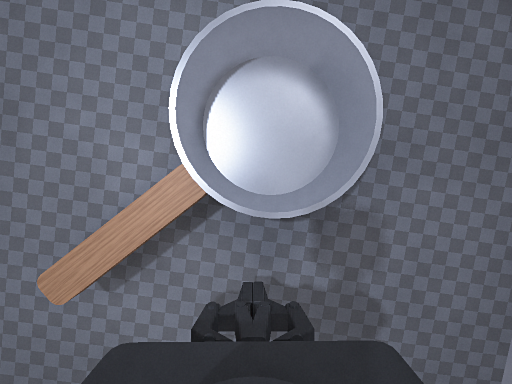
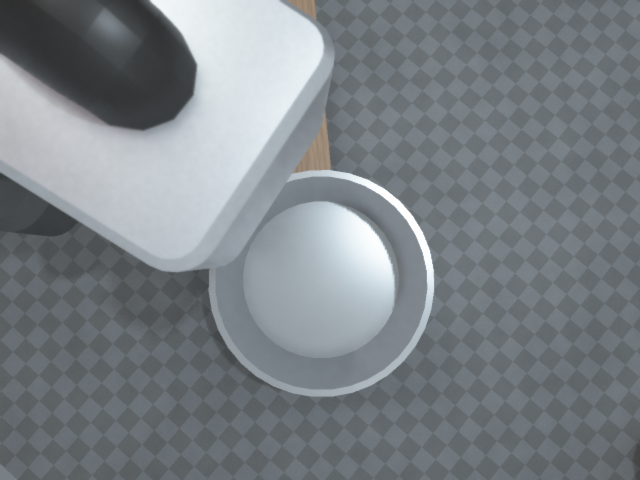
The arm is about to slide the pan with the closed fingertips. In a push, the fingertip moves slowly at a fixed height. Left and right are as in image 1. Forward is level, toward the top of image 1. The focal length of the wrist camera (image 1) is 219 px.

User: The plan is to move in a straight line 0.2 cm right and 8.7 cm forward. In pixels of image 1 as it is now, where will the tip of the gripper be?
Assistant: (255, 155)

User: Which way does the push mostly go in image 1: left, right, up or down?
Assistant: up

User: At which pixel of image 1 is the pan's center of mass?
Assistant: (260, 133)

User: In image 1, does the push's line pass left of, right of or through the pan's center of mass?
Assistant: Through it

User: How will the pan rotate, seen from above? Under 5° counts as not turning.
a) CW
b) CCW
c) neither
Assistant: c

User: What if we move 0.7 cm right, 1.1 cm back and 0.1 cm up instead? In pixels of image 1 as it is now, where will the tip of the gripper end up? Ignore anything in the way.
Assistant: (264, 308)

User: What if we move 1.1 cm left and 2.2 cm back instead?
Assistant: (235, 323)

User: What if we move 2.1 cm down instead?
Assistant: (253, 276)

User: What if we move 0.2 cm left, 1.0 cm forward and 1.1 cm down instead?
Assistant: (249, 267)
